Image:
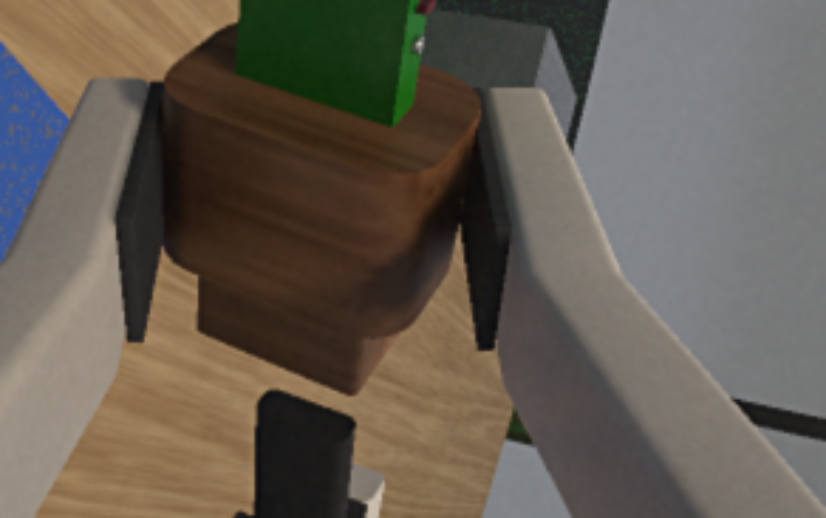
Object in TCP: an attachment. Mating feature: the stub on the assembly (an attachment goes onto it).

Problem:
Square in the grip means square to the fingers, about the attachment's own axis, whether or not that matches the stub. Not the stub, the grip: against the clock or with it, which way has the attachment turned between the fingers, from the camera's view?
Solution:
with
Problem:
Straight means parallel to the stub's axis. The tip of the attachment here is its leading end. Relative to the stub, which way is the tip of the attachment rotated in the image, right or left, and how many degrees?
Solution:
Left, 2 degrees
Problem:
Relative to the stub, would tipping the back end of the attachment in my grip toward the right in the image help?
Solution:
No
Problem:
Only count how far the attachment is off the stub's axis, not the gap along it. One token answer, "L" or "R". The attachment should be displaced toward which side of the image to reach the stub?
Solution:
R
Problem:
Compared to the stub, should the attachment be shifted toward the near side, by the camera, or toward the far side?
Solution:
Toward the near side, 0.7 mm.
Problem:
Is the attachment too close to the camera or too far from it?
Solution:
Too far
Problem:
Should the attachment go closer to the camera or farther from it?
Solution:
Closer
